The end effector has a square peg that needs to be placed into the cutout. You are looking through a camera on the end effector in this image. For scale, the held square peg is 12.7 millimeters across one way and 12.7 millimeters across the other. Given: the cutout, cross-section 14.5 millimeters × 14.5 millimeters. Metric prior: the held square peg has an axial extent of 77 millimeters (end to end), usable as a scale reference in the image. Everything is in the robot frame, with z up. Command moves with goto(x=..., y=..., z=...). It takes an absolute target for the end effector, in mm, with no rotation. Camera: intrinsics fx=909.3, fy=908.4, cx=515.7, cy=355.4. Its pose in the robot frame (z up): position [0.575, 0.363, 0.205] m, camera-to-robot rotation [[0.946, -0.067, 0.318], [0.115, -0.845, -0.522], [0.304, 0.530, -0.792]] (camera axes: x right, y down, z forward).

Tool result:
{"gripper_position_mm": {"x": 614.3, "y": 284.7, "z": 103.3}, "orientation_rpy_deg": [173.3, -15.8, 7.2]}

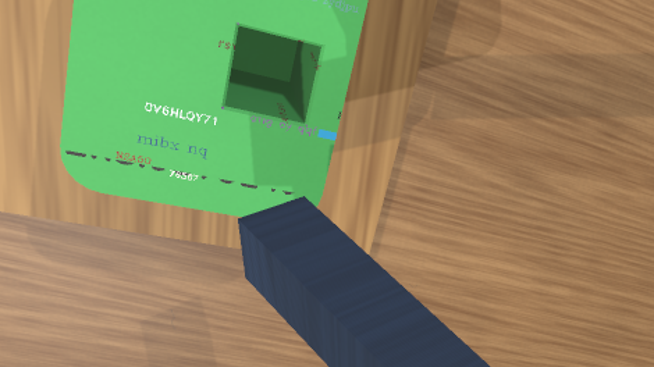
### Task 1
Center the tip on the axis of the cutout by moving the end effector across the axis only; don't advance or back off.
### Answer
goto(x=616.4, y=307.4, z=103.3)
